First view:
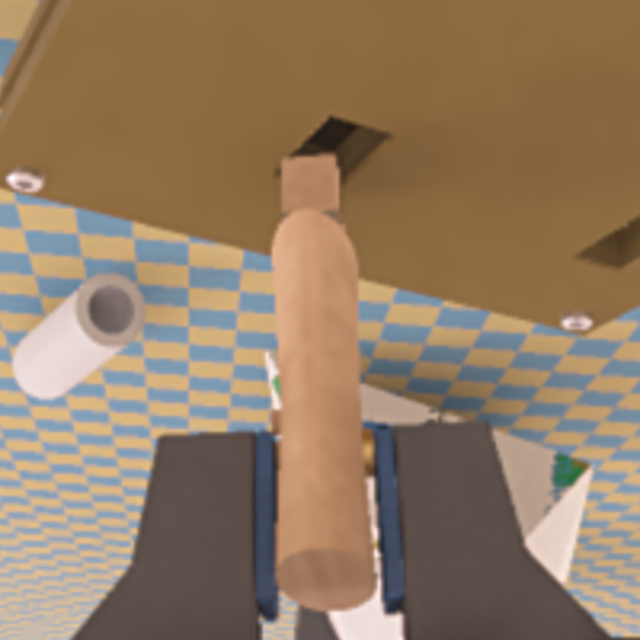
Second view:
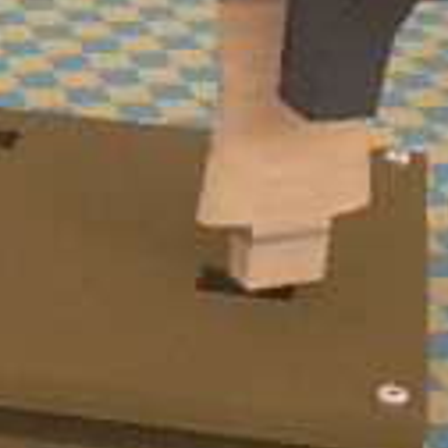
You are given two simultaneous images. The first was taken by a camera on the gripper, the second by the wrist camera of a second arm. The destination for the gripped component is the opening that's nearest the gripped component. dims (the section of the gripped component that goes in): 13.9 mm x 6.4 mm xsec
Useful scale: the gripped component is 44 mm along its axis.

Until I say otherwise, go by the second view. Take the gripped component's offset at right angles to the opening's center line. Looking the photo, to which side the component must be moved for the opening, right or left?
Left
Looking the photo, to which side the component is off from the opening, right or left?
Right
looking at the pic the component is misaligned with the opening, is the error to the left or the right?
to the right
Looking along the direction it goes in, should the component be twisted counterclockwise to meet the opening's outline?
No.
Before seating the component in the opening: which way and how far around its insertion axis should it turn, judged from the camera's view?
clockwise 31°
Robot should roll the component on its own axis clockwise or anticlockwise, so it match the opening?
clockwise
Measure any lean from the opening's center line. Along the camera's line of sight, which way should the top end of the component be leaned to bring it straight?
Toward the camera
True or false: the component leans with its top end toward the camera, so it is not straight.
False
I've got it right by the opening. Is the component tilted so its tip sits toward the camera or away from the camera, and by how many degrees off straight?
Tip toward the camera, 4°
